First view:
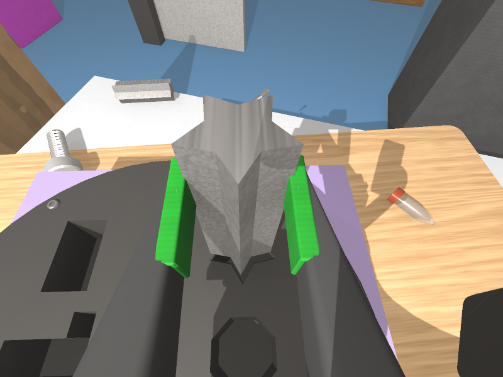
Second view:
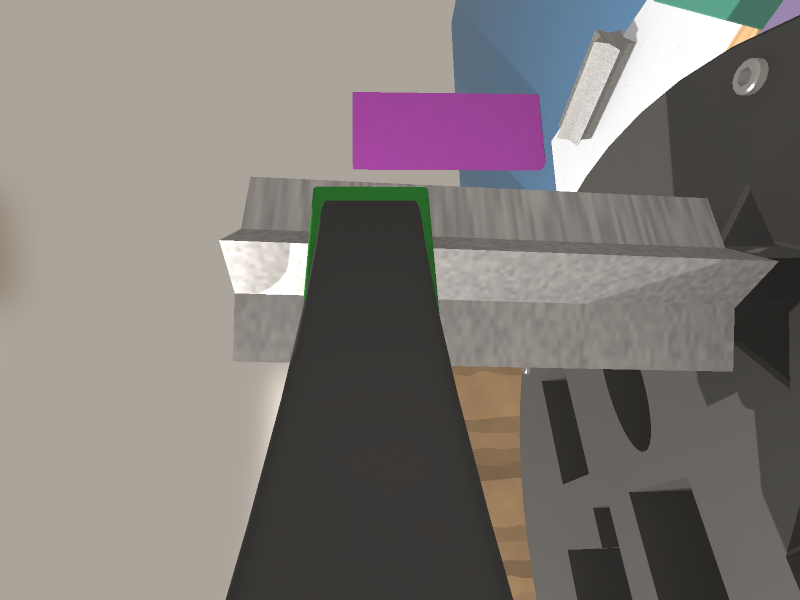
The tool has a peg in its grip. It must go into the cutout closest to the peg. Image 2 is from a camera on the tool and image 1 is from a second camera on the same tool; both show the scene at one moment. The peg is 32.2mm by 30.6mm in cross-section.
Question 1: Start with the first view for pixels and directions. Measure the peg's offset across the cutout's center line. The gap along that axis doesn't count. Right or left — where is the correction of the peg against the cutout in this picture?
Right

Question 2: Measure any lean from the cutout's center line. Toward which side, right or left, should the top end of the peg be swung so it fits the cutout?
left

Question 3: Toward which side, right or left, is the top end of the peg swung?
right

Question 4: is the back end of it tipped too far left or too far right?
right

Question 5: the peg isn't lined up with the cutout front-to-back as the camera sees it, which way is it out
back, away from the camera

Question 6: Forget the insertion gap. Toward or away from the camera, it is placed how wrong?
Too far away from the camera
